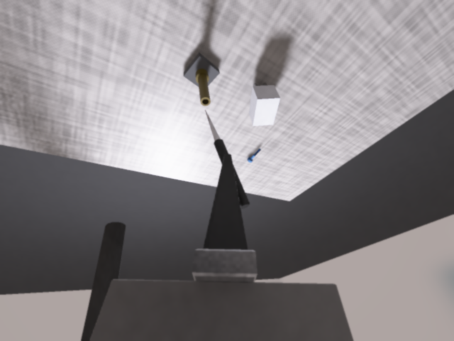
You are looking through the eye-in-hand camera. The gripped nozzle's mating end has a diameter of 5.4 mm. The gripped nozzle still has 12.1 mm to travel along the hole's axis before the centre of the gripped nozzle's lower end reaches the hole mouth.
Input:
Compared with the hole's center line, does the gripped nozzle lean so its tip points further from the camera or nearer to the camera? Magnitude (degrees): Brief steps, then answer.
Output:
Tip at (205,110)
50 mm back along its center line: (222,153)
If it were straight, that would be at (210,152)
The difference has a component of 3.1 px further from the camera
At about 0.87 px/mm, that's 3.1 / 0.87 = 3.6 mm
Its tail end leans asin(3.6 / 50) = 4° that way, so its tip points nearer to the camera
Answer: nearer, 4 degrees
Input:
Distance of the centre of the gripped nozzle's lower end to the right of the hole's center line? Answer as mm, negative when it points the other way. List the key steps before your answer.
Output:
Tip at (205,110), hole at (205,101)
Gap along the axis ≈ 12.1 mm
Pushed straight in, it lands at (204,101)
Its miss has a component of 1.2 px to the left
Scale that way ≈ 1.09 px/mm
Offset = 1.2 / 1.09 = 1.1 mm
Answer: -1.1
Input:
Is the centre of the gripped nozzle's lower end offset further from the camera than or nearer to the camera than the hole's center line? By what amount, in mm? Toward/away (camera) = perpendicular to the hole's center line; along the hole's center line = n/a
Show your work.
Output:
Tip at (205,110), hole at (205,101)
Gap along the axis ≈ 12.1 mm
Pushed straight in, it lands at (204,101)
Its miss has a component of 0.1 px nearer to the camera
Scale that way ≈ 0.93 px/mm
Offset = 0.1 / 0.93 = 0.1 mm
Answer: nearer, 0.1 mm
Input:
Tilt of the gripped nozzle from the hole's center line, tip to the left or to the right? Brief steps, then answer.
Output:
Tip at (205,110)
50 mm back along its center line: (222,153)
If it were straight, that would be at (210,152)
The difference has a component of 12.1 px to the right
At about 1.33 px/mm, that's 12.1 / 1.33 = 9.1 mm
Its tail end leans asin(9.1 / 50) = 10° that way, so its tip points to the left
Answer: left
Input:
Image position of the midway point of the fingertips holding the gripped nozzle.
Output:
(227,164)
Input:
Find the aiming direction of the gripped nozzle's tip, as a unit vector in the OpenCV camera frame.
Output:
[-0.33, -0.79, 0.52]
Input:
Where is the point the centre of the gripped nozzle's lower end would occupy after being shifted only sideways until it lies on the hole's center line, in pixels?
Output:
(206,110)
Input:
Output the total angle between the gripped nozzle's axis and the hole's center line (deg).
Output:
11 degrees
